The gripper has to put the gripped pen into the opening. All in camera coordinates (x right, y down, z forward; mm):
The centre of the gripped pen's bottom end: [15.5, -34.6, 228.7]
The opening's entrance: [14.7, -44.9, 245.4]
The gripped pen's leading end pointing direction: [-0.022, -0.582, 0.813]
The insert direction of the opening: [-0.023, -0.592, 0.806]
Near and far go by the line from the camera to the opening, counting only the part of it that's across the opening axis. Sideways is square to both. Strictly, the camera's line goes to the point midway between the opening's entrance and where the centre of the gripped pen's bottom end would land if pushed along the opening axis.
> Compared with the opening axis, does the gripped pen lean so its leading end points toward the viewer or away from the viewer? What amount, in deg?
1° away
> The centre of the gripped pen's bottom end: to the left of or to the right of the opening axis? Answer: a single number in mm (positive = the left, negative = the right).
-0.6
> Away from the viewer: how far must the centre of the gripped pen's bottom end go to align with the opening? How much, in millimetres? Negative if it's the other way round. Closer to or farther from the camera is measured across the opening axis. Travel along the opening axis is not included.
1.5
